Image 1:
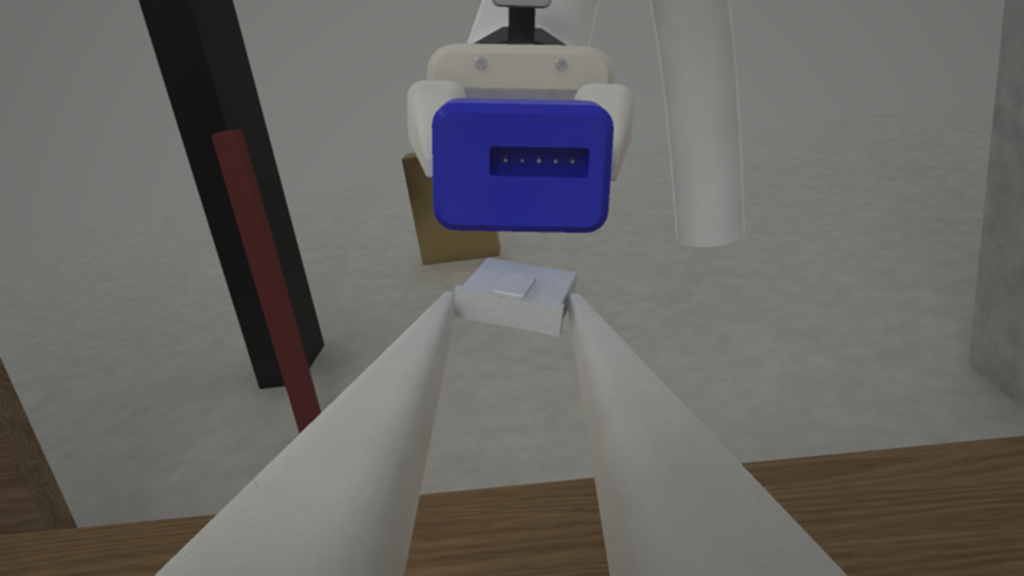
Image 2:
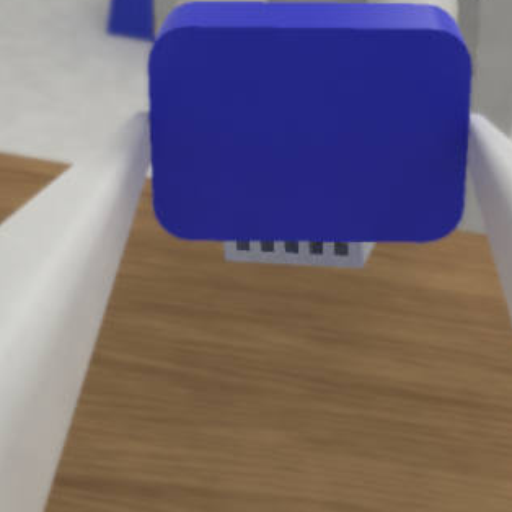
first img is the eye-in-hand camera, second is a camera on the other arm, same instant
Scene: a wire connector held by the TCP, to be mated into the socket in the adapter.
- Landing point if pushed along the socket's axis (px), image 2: [291, 255]
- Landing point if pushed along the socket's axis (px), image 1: [530, 272]
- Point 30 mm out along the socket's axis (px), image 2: [286, 32]

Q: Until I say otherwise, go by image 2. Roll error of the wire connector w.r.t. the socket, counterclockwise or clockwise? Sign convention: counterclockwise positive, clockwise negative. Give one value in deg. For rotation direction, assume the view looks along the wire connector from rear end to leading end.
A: -4

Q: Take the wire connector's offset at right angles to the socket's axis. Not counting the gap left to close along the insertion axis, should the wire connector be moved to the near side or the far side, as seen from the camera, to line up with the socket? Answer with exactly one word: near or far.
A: near
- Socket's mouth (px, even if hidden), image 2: [282, 85]

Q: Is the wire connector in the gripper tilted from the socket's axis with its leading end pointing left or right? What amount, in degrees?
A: Left, 14°
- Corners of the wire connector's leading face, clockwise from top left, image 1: [486, 256], [577, 272], [574, 296], [485, 280]
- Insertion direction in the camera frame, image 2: [0.01, 0.31, -0.95]

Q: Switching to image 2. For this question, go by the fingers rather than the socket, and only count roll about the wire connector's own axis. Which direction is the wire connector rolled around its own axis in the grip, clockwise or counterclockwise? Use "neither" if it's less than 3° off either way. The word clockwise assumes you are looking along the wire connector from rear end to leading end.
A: Clockwise

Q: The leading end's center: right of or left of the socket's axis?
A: Right

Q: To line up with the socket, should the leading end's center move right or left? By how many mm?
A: Left, 2.9 mm
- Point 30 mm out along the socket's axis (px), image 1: [543, 186]
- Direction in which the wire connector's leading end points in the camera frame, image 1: [0.26, -0.36, 0.90]
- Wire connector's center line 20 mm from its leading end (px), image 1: [510, 306]
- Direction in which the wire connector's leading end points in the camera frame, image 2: [-0.24, 0.26, -0.94]
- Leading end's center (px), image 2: [291, 246]
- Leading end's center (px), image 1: [530, 276]
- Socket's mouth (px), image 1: [539, 162]
